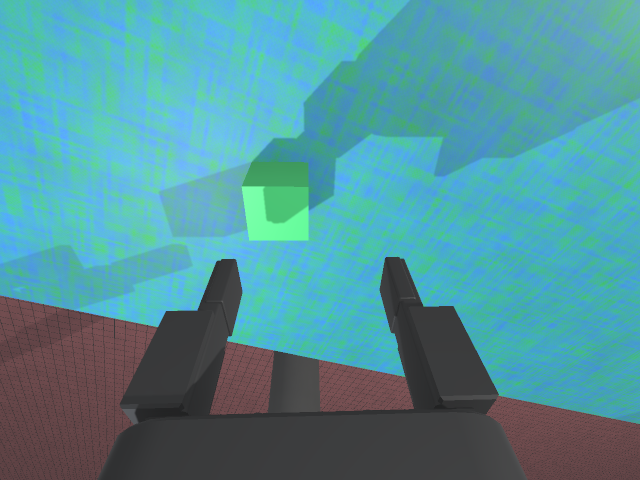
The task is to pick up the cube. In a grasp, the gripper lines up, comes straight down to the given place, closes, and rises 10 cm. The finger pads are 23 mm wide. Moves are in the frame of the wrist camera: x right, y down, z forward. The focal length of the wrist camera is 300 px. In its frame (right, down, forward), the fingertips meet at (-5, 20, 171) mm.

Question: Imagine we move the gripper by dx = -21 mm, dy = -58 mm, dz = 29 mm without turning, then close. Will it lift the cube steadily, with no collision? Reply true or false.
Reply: true

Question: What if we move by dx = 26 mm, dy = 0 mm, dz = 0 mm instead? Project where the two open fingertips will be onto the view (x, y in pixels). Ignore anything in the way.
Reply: (285, 276) and (426, 274)

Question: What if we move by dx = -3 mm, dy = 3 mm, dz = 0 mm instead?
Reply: (234, 281) and (376, 279)
